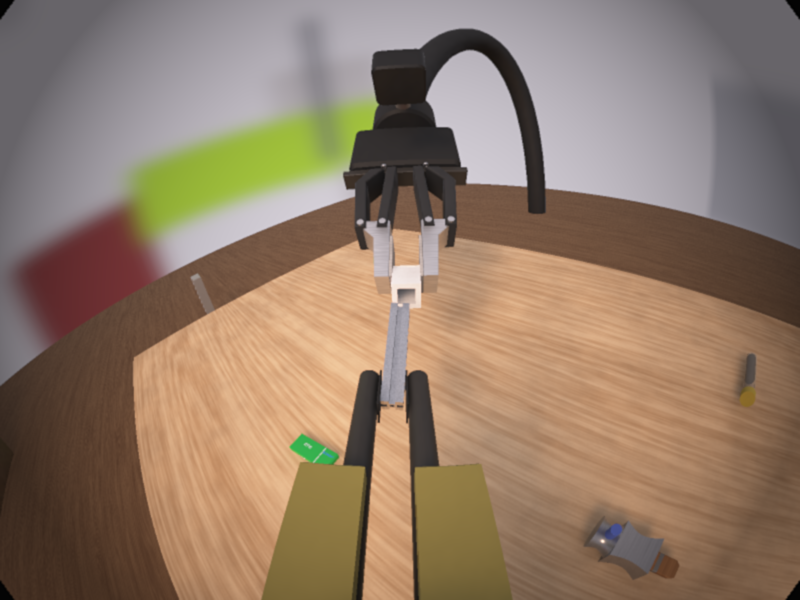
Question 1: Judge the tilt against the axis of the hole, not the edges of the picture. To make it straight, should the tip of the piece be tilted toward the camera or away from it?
The tip should be tilted 15.8° away from the camera.
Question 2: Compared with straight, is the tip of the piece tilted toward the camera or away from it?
The tip is tilted 15.8° toward the camera.
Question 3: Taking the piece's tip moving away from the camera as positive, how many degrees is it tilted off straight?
-15.8°
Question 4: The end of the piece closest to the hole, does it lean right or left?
It leans right.
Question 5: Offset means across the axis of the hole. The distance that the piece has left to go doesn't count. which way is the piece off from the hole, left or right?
left
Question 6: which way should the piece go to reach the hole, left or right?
right
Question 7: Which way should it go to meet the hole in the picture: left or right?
Right
